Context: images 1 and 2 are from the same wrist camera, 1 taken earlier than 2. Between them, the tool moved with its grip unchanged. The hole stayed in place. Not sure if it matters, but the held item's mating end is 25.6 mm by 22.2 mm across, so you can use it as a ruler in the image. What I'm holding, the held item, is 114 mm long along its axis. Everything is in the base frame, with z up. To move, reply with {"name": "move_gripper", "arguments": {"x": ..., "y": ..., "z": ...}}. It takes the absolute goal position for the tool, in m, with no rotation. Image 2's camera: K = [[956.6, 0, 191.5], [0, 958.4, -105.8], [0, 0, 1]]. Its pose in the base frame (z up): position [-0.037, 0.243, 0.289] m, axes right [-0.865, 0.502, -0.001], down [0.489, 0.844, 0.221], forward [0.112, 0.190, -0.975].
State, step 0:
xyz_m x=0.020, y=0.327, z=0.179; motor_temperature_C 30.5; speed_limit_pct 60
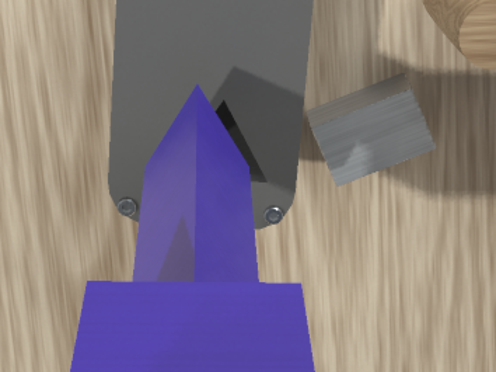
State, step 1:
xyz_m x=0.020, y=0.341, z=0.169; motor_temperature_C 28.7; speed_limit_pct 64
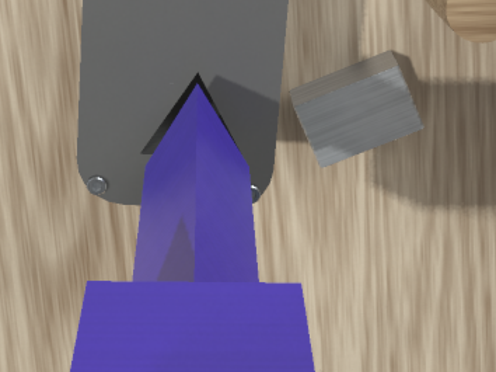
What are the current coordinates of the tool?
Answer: x=0.020, y=0.341, z=0.169
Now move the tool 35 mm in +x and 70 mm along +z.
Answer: {"name": "move_gripper", "arguments": {"x": 0.055, "y": 0.341, "z": 0.239}}
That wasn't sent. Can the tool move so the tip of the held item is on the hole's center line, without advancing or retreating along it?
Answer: {"name": "move_gripper", "arguments": {"x": 0.022, "y": 0.342, "z": 0.169}}
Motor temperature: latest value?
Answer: 28.7 C
